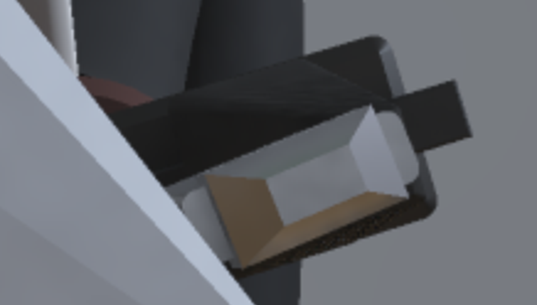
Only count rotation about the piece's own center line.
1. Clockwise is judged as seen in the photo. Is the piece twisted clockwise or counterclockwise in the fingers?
counterclockwise
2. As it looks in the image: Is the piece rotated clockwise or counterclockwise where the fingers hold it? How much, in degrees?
5° counterclockwise
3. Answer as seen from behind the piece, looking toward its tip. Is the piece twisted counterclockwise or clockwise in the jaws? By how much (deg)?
5° clockwise
